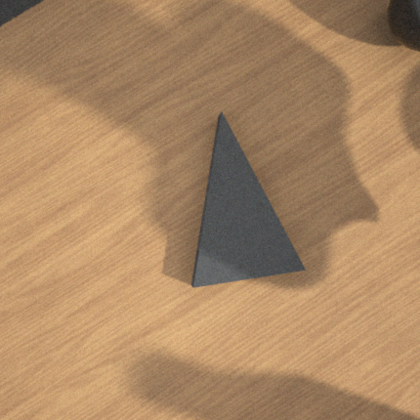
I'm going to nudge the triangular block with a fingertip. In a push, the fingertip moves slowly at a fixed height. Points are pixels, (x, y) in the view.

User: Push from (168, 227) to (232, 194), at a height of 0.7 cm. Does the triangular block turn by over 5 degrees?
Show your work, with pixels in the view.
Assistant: In the view, it goes mostly right.
The center of mass is at (237, 222).
The push's line passes above the center of mass.
Pushing right, above the center of mass, turns it clockwise.
Answer: Yes
